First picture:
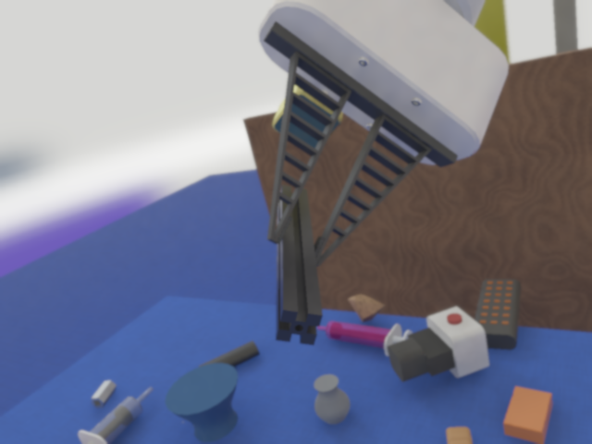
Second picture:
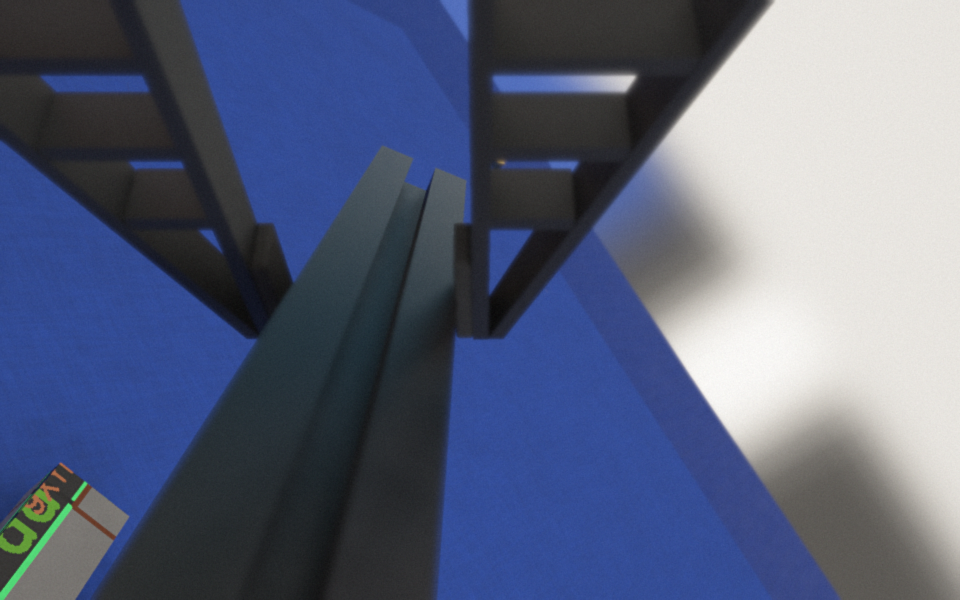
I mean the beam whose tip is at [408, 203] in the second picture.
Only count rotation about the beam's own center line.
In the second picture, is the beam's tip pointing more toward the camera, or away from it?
away

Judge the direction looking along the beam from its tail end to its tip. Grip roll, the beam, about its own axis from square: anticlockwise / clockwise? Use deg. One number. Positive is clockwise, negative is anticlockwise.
23

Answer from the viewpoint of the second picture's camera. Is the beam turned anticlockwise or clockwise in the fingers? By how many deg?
clockwise, 23°
